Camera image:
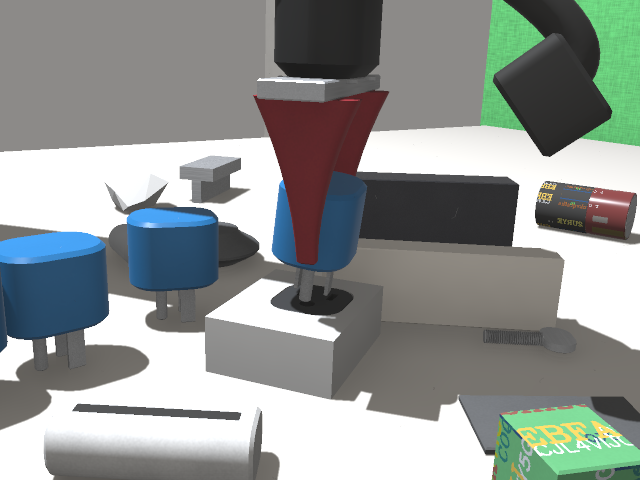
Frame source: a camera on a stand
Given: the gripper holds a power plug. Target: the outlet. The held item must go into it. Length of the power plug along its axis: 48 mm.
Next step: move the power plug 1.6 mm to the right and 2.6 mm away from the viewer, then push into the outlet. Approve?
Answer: Not yet. That move goes the wrong way. Tilt the power plug's top 6 degrees to the left and 4 degrees away from the viewer, pivoting on its tip. Roll it 6 degrees clockwise, as seen from its top. Move the power plug 1.6 mm to the right and 2.6 mm toward the viewer. Then guide it straight in.
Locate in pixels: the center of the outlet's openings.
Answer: (312, 298)
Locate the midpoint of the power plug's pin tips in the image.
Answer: (308, 294)
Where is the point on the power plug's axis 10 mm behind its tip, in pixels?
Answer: (312, 271)
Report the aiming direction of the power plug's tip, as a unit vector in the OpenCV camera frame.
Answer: [-0.13, 0.93, 0.34]
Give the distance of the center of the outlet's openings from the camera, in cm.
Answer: 26.6 cm
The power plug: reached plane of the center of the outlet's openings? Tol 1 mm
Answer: Yes
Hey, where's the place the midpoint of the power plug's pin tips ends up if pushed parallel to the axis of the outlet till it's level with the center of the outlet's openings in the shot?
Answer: (308, 296)
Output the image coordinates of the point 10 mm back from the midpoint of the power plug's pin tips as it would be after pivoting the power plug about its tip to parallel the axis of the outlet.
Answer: (309, 270)
